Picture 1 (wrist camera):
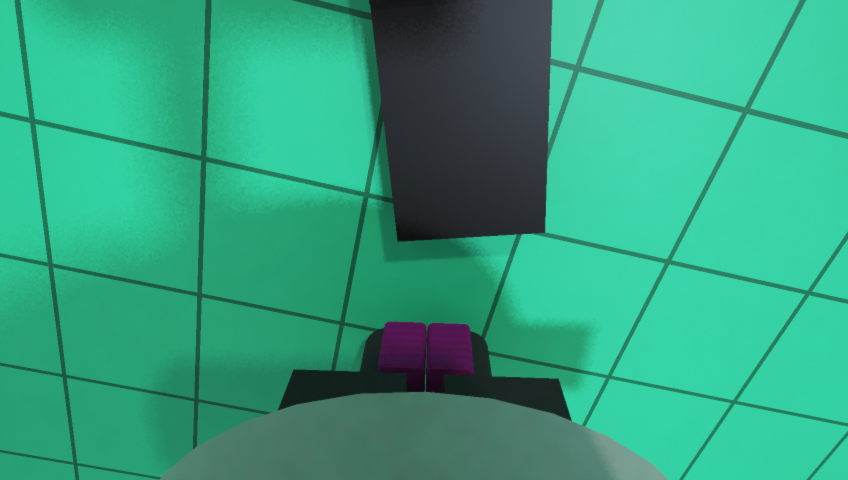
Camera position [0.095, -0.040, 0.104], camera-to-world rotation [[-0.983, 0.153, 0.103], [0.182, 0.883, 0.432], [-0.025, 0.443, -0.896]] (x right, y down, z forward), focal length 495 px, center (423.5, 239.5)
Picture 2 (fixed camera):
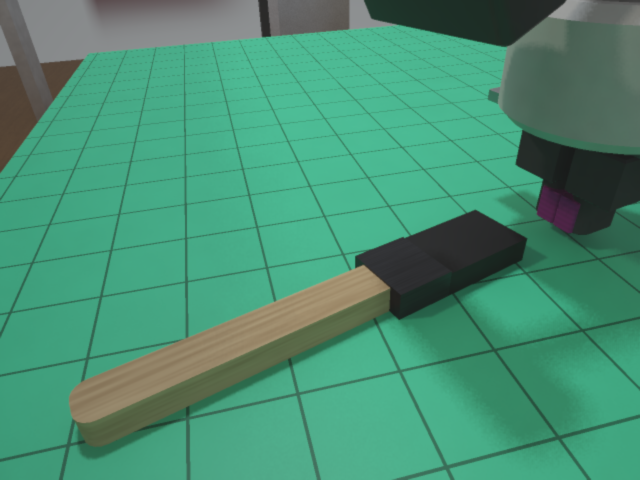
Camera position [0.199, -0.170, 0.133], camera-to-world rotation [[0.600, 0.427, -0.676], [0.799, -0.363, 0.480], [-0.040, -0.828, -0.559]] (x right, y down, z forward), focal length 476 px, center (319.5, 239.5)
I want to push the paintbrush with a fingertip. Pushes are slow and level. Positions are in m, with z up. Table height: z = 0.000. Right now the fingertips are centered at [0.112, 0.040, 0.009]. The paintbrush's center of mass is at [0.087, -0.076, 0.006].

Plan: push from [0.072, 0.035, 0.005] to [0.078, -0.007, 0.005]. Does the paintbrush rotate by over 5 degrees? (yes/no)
no
